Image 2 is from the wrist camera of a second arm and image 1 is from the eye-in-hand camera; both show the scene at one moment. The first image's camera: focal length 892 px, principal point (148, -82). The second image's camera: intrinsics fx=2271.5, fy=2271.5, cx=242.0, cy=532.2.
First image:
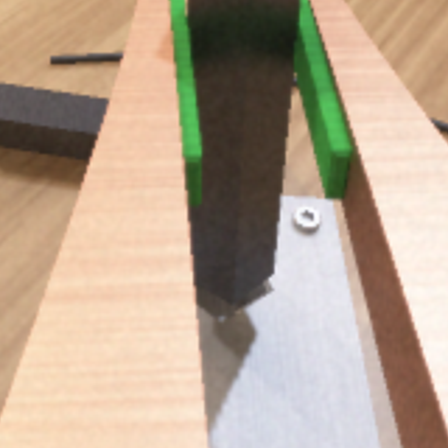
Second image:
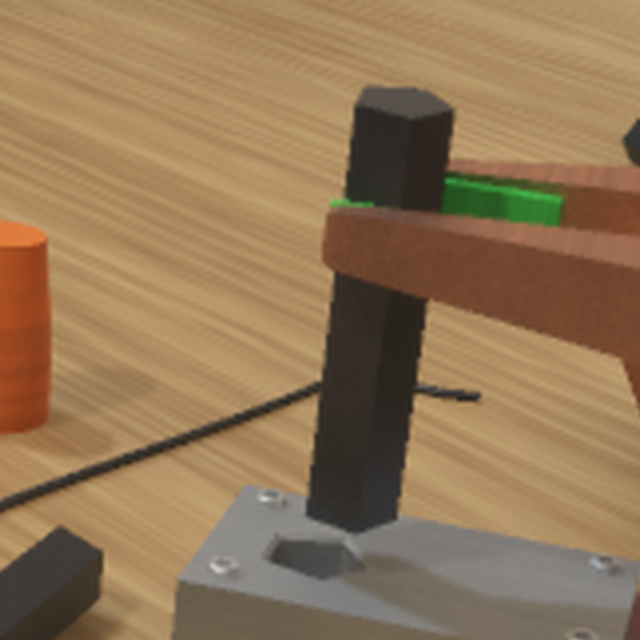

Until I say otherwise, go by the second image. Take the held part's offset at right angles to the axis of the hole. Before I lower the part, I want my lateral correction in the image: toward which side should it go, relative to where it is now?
The left.
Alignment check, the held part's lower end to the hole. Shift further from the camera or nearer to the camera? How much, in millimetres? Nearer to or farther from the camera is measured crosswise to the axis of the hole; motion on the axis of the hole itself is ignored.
0 mm
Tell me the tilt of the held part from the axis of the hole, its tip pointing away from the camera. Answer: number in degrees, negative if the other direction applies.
5
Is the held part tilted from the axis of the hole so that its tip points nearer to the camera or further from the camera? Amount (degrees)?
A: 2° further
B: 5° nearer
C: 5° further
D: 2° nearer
C
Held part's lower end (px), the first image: (227, 263)
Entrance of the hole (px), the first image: (219, 272)
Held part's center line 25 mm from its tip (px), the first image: (233, 153)
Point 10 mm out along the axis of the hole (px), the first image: (226, 232)
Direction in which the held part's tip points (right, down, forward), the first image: [0.02, 0.84, 0.55]
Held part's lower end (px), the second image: (348, 511)
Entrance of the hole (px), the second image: (316, 554)
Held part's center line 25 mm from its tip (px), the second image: (368, 359)
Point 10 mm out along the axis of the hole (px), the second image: (323, 494)
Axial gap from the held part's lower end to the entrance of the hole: 8 mm
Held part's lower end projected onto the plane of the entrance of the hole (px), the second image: (342, 559)
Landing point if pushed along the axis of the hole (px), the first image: (222, 293)
